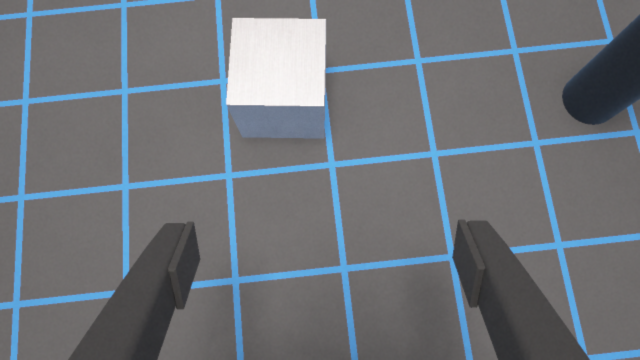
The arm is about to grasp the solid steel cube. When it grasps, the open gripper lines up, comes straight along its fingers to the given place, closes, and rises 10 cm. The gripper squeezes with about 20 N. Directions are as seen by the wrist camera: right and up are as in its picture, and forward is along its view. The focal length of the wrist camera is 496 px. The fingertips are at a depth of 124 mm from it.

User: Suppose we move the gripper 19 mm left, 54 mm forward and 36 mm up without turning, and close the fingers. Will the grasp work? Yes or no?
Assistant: No
